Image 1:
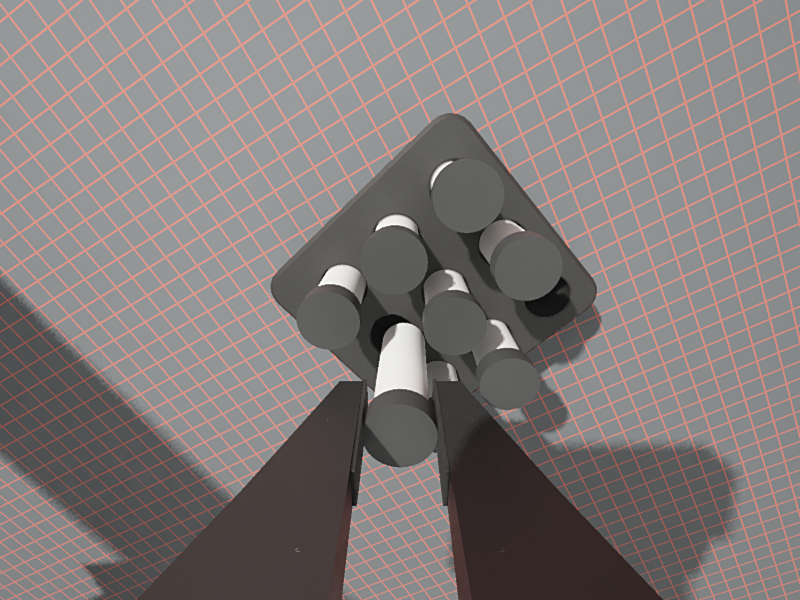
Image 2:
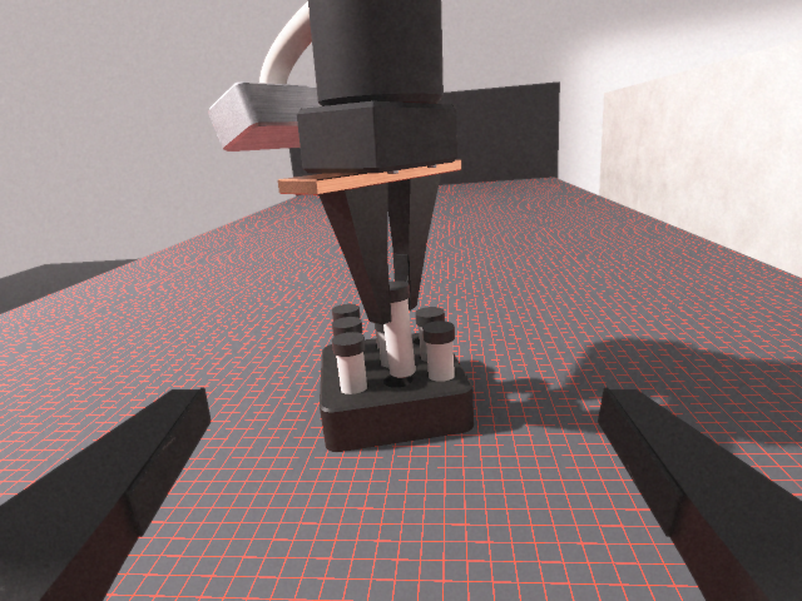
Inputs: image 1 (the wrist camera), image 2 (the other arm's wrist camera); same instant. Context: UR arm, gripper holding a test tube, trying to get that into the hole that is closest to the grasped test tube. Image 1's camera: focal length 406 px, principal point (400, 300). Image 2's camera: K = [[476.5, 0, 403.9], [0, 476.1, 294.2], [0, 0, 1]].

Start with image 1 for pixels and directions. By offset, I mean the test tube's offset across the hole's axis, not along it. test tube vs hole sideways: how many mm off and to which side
4.2 mm, right
